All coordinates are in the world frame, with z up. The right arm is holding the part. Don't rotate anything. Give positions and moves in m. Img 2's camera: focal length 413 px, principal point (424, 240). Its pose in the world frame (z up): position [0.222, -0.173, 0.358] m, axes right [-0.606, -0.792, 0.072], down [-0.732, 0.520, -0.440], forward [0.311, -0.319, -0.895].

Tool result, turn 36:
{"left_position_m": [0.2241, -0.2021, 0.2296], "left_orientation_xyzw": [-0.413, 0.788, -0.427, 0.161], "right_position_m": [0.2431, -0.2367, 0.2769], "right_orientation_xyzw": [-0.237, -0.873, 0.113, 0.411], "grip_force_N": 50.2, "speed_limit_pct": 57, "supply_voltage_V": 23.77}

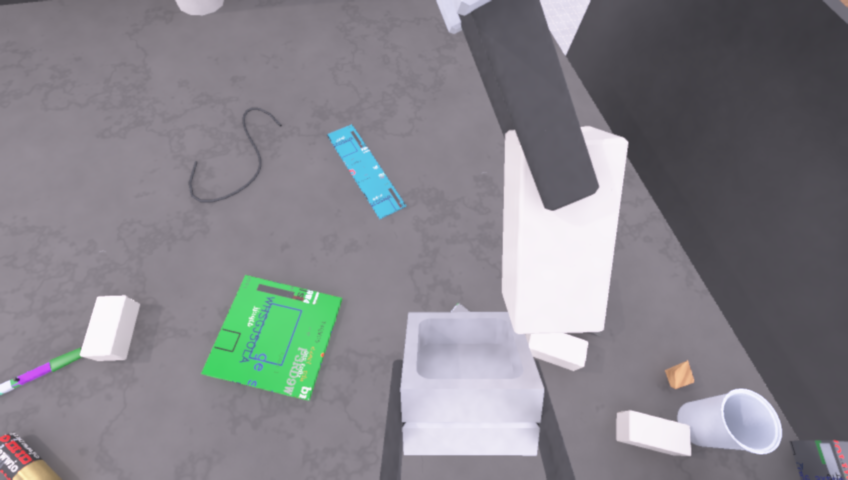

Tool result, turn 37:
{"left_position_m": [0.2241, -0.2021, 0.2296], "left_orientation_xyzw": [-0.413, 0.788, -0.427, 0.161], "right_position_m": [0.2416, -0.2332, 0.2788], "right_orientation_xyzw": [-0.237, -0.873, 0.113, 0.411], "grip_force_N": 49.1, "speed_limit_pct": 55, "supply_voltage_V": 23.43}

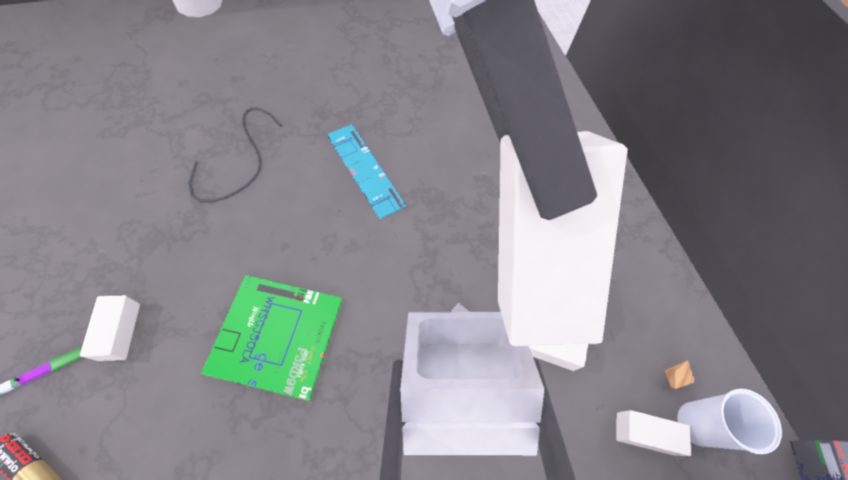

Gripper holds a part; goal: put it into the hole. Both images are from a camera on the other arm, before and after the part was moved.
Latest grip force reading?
49.1 N
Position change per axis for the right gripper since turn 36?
[-0.0015, 0.0035, 0.0019]
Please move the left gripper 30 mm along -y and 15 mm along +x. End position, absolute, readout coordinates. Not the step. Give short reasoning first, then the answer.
Now at [0.2241, -0.2021, 0.2296]
Move by [0.0150, -0.0300, 0.0000]
x: 0.2241 + 0.0150 = 0.2391
y: -0.2021 - 0.0300 = -0.2321
z: 0.2296 + 0.0000 = 0.2296
So: [0.2391, -0.2321, 0.2296]
